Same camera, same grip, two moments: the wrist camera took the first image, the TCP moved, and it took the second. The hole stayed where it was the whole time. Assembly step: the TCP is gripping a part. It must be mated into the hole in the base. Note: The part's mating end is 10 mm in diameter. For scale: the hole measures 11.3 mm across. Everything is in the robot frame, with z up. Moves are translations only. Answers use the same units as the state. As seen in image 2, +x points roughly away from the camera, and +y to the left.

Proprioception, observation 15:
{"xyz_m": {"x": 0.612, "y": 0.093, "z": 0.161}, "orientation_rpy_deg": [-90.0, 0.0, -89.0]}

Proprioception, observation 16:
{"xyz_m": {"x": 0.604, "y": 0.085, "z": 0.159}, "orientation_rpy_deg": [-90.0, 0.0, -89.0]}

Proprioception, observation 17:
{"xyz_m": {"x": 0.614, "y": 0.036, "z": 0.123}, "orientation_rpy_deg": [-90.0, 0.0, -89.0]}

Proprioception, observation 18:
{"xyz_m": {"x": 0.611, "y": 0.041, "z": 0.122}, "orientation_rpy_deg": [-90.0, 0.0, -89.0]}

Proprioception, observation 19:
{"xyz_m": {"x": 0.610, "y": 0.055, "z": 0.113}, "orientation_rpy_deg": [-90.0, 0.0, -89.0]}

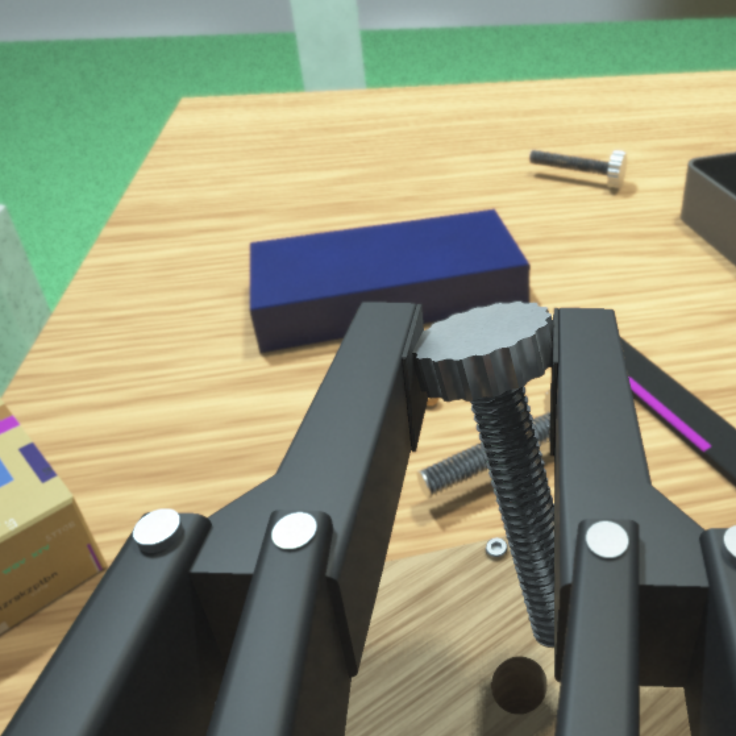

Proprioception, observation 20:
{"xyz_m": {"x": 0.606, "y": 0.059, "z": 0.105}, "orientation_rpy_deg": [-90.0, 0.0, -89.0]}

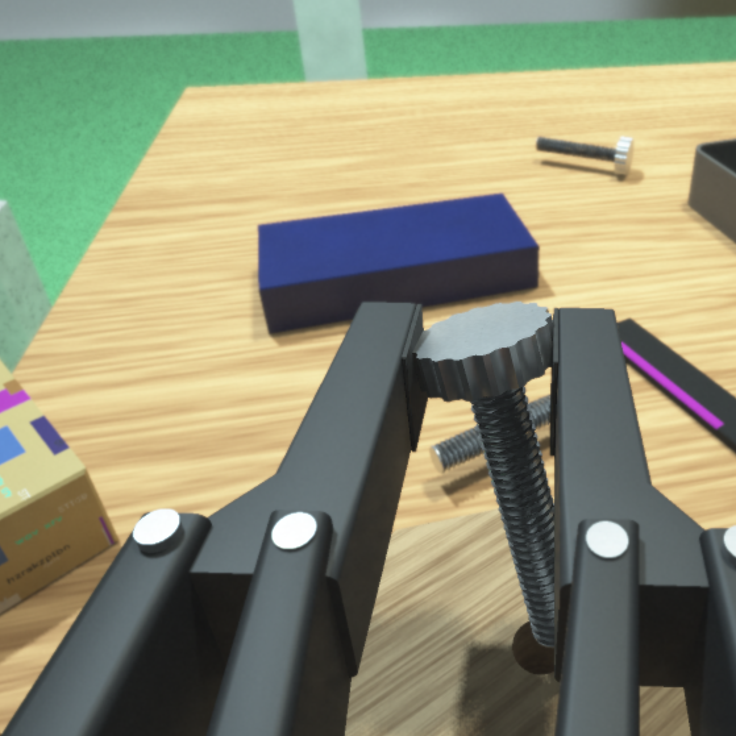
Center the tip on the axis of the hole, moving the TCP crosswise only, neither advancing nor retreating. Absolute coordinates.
{"x": 0.608, "y": 0.062, "z": 0.105}
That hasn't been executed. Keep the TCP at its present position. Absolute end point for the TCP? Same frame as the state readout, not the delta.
{"x": 0.606, "y": 0.059, "z": 0.105}
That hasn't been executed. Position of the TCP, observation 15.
{"x": 0.612, "y": 0.093, "z": 0.161}
